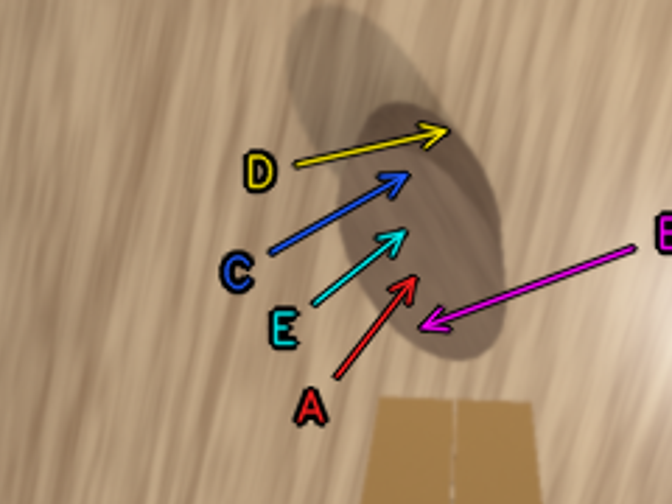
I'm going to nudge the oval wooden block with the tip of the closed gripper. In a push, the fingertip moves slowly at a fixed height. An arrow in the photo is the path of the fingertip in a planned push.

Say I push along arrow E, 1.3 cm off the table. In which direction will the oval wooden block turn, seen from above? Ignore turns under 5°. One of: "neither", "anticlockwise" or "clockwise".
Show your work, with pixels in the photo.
The push goes from (314, 303) to (402, 232).
In the photo, it goes mostly right.
The center of mass is at (426, 223). Projected to the push's height, it's at (428, 211).
The push's line passes through the center of mass.
Pushing right, through the center of mass, slides it with almost no turn.
Answer: neither
